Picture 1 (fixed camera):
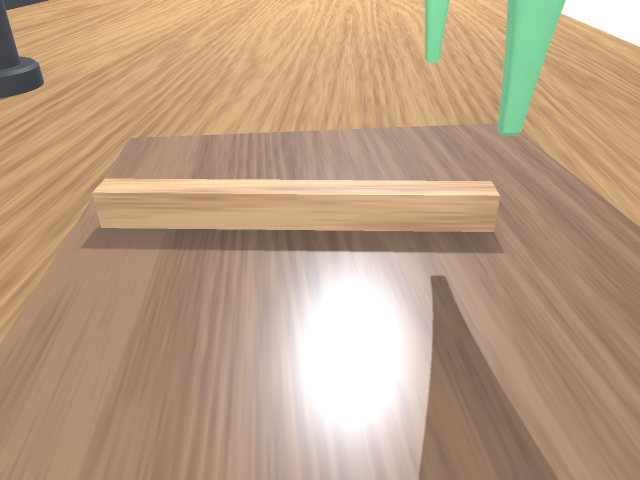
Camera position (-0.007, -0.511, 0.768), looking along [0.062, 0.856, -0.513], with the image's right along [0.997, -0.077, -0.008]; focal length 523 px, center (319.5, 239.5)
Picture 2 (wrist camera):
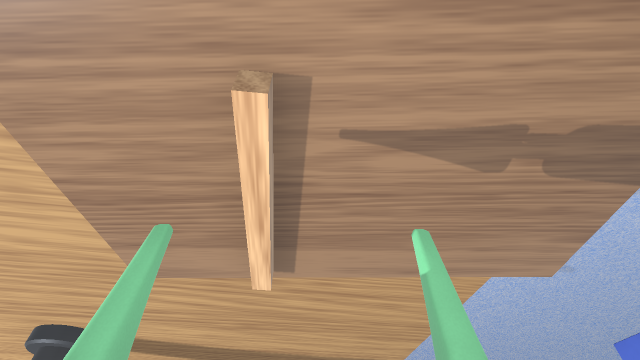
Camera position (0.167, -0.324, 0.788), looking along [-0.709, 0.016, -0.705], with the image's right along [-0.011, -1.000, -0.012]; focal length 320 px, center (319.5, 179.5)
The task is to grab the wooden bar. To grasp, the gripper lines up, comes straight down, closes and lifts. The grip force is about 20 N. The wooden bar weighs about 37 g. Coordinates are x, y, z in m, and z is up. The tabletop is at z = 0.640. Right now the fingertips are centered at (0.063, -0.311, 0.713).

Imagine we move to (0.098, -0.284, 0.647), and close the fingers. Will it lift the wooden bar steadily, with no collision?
No

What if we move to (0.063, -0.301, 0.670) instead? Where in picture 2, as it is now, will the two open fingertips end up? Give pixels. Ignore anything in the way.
(180, 156) and (375, 160)
